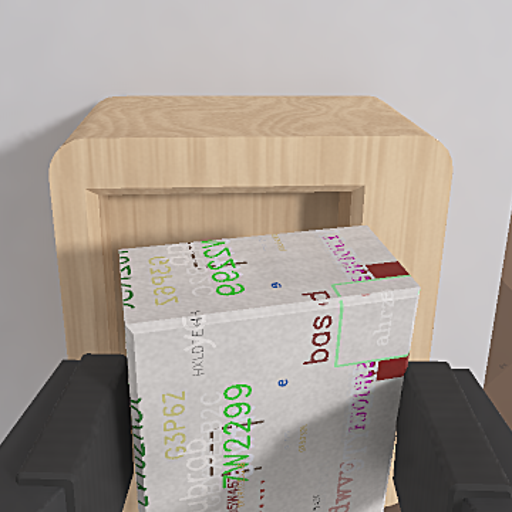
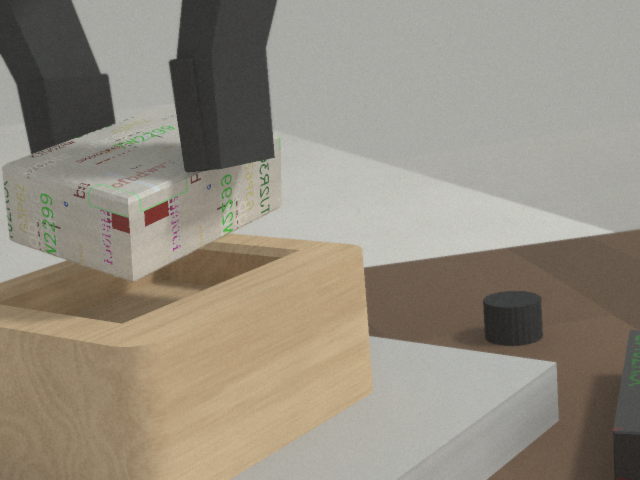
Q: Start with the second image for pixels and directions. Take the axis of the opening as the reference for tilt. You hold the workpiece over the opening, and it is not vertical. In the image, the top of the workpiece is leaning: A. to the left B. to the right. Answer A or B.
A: B
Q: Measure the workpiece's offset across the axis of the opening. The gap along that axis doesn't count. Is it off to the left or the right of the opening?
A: right
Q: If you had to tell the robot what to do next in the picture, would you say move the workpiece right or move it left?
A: I'd say move it left.
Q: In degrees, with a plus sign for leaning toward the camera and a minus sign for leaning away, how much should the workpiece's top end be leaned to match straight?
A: -11°
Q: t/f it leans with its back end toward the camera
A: true
